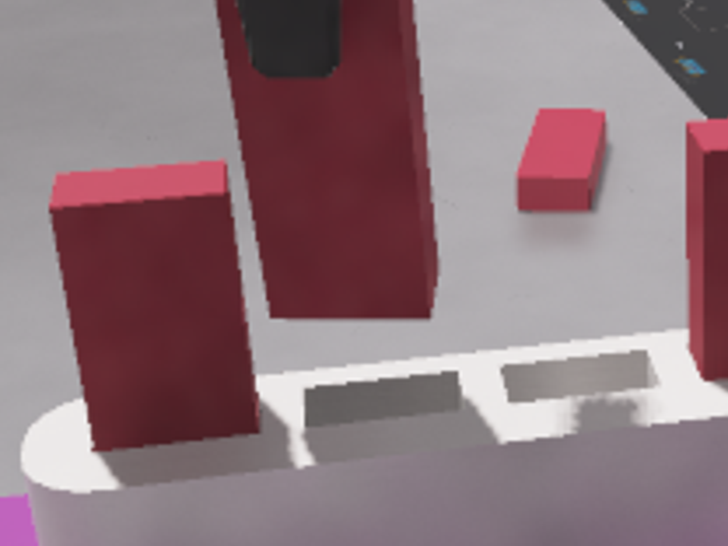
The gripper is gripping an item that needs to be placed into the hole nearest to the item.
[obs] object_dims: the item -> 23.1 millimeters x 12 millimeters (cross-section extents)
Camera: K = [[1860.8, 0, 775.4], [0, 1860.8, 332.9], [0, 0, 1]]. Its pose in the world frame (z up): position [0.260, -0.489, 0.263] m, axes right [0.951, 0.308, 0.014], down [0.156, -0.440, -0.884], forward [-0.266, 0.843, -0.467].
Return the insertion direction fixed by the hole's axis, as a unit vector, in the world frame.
[0.00, 0.00, -1.00]
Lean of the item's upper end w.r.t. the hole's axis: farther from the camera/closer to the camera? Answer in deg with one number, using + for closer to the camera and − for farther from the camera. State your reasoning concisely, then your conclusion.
If it were straight, the item would be seen about 64° from end-on
It's seen about 52° from end-on
Its upper end leans 64 - 52 = 12° closer to the camera, so its lower end points farther from the camera
Answer: +12
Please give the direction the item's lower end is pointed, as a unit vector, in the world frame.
[-0.09, 0.18, -0.98]
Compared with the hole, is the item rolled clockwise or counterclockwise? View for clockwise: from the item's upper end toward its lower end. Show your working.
Across its lower end, its midline runs from [277, 294] to [435, 295]
Matched to the hole, that would run from [276, 304] to [435, 285]
So it's rolled about 12° clockwise
Answer: clockwise
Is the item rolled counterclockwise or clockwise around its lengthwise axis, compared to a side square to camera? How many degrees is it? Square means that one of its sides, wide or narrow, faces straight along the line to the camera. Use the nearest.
clockwise, 12°
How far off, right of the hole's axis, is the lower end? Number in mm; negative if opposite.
-2.5
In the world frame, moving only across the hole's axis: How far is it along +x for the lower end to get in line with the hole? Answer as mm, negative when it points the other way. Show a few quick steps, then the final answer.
Move right ≈ 2.5 mm, along [0.85, 0.52, 0.00]
Move farther from the camera ≈ 0.0 mm, along [-0.52, 0.85, 0.00]
x: 2.5 × 0.85 + 0.0 × -0.52 = 2.1 mm
Answer: +2.1
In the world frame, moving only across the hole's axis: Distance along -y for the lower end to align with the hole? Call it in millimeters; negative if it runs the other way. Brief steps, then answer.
Move right ≈ 2.5 mm, along [0.85, 0.52, 0.00]
Move farther from the camera ≈ 0.0 mm, along [-0.52, 0.85, 0.00]
y: 2.5 × 0.52 + 0.0 × 0.85 = 1.3 mm
Answer: -1.3
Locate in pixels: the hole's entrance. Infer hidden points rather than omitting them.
[383, 398]
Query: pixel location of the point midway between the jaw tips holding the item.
[311, 50]
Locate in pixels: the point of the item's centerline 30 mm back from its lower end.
[333, 123]
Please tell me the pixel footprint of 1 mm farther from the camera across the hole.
3.2
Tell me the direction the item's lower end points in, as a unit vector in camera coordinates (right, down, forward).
[-0.04, 0.77, 0.64]
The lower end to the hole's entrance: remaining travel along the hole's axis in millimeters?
17.8 mm
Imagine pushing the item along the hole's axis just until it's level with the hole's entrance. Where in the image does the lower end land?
[367, 399]
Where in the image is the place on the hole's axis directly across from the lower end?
[373, 293]
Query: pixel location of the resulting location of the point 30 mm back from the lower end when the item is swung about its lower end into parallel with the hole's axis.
[336, 102]
